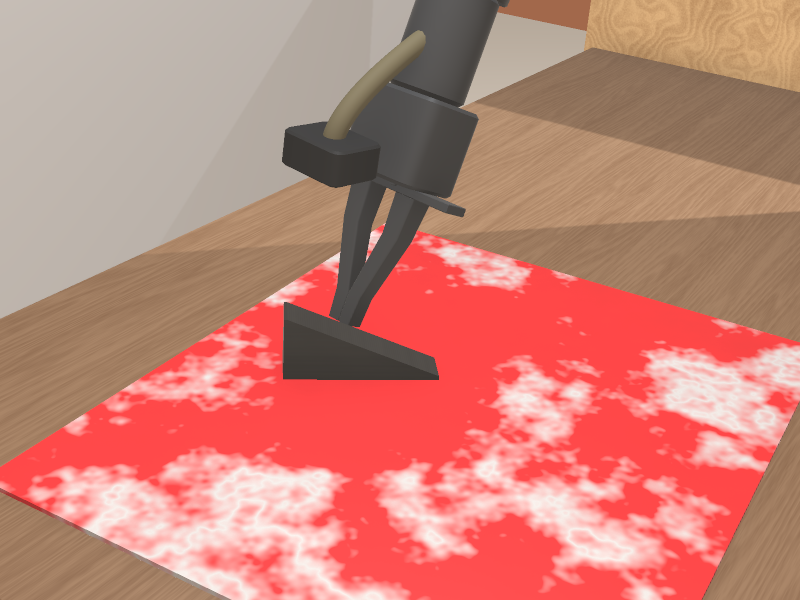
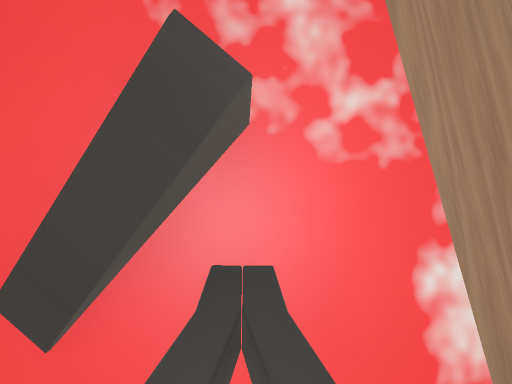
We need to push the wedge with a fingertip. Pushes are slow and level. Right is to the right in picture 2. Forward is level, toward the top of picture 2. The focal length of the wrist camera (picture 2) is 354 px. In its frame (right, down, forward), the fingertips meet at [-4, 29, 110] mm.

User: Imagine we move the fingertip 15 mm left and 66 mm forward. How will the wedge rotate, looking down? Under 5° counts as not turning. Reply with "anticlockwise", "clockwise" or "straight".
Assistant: anticlockwise
